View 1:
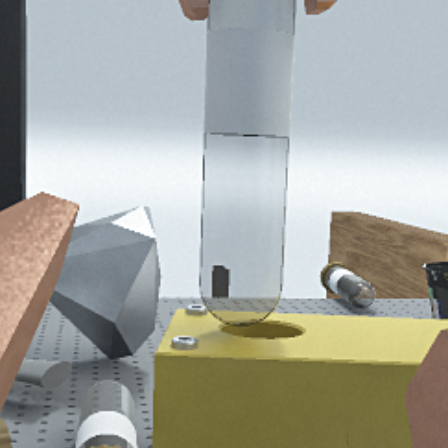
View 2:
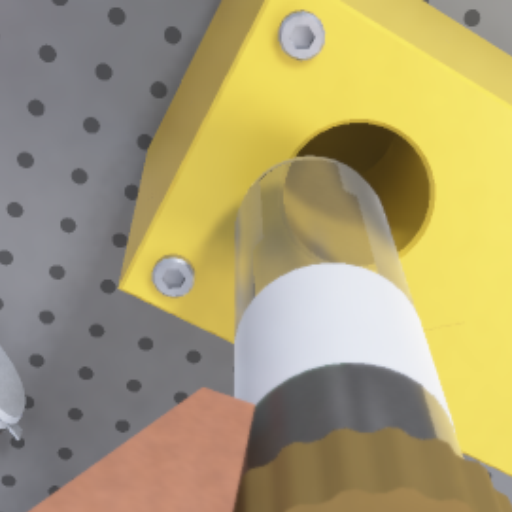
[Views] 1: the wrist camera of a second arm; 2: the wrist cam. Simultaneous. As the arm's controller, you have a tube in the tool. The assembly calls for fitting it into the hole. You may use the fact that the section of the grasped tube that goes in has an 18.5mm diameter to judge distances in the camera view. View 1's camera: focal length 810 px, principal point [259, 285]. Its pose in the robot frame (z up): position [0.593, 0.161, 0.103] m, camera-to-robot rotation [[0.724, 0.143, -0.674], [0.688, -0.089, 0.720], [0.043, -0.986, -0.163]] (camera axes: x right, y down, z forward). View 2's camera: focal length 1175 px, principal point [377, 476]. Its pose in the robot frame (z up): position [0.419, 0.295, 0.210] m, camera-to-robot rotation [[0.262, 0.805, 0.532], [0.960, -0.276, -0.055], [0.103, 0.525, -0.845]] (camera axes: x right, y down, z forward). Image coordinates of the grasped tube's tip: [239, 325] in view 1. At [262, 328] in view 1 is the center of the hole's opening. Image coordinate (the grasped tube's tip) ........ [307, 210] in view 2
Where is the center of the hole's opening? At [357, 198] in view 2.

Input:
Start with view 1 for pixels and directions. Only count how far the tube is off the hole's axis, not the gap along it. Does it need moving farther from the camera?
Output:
Yes.

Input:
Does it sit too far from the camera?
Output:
No.
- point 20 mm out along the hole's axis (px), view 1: [265, 241]
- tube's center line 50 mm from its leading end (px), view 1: [248, 96]
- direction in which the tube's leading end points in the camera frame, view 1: [-0.04, 0.99, 0.16]
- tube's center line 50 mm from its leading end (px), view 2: [336, 392]
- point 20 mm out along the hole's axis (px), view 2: [372, 255]
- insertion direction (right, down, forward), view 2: [-0.10, -0.53, 0.84]
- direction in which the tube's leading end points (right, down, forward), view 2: [-0.10, -0.53, 0.84]
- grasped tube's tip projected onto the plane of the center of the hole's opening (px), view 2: [306, 206]
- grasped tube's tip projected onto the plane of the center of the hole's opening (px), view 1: [239, 331]
